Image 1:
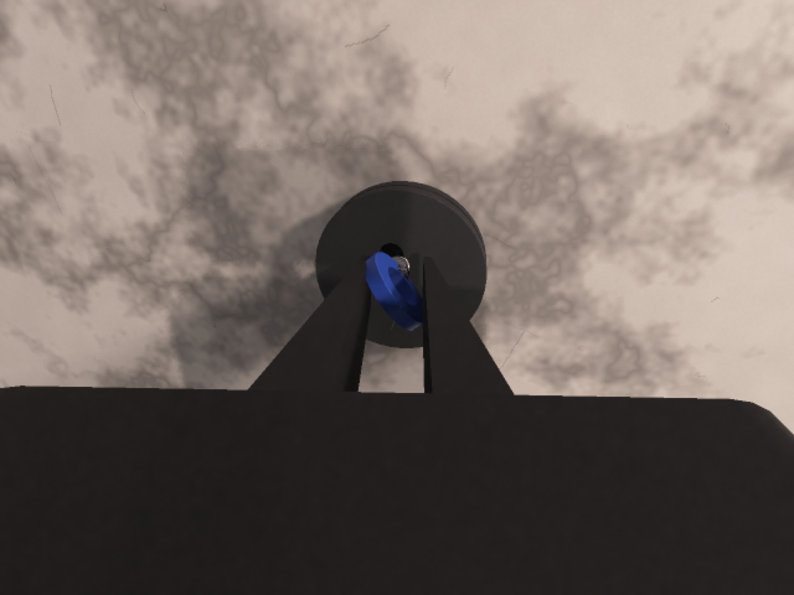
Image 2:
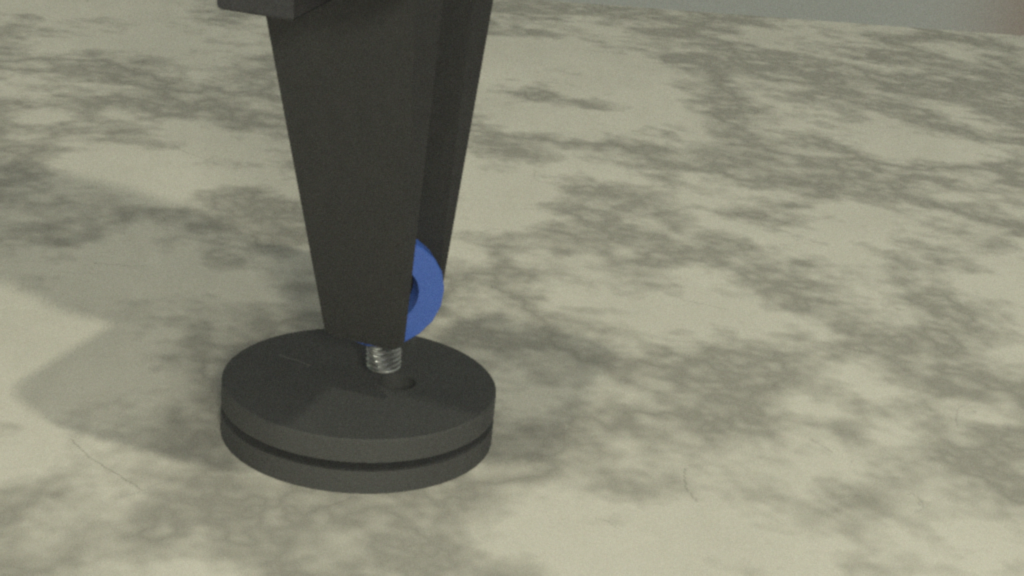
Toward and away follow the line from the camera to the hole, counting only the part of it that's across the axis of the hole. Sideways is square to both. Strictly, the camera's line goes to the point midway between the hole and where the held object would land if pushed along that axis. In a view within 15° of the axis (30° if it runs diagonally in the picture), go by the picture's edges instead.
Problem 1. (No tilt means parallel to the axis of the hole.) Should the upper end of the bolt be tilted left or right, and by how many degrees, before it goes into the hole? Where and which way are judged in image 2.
Right, 3 degrees
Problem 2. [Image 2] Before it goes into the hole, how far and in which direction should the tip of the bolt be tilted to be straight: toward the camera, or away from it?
6° toward the camera
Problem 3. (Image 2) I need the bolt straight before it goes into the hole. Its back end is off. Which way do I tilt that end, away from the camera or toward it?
Away from the camera.
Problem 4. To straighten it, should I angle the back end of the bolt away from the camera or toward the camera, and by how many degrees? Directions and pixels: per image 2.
Away from the camera, 6 degrees
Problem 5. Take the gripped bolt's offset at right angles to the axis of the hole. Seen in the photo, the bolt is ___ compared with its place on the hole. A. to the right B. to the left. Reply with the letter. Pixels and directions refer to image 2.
B
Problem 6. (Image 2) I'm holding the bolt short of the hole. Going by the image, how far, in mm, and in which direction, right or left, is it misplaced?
3.1 mm, left
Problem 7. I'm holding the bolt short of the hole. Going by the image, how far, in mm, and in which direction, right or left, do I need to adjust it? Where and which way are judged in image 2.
3.1 mm, right
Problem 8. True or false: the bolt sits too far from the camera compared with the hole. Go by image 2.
False
